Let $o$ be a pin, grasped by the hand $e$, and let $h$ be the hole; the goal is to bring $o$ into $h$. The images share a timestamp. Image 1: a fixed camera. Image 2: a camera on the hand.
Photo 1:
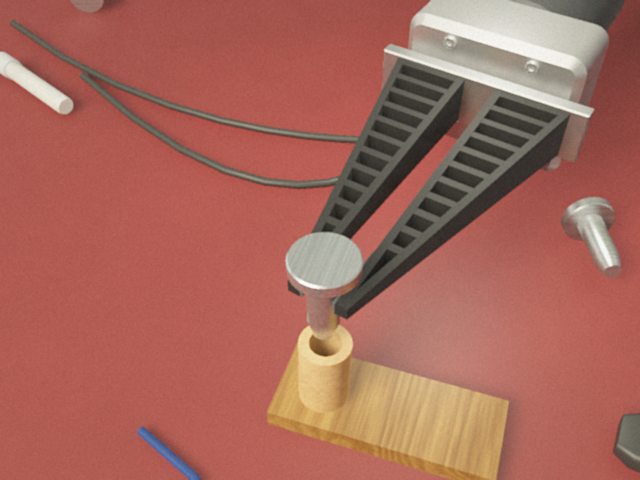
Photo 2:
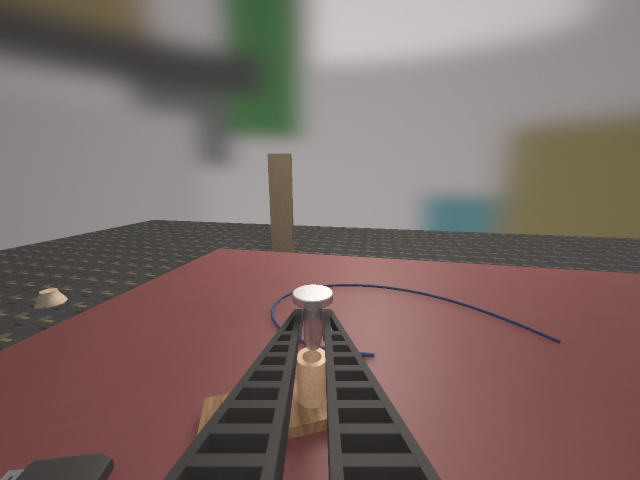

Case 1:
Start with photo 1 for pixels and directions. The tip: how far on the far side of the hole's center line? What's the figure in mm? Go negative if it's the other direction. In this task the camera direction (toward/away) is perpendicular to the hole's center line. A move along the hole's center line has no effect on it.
0.3
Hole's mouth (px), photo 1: (325, 343)
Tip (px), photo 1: (323, 330)
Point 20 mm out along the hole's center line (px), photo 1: (326, 304)
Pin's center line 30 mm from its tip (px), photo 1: (324, 269)
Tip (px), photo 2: (313, 346)
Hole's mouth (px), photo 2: (311, 356)
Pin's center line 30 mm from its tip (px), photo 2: (312, 299)
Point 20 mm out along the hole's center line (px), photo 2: (311, 326)
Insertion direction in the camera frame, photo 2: [0.00, 0.97, 0.24]
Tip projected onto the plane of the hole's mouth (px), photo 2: (313, 356)
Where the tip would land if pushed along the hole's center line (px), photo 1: (323, 342)
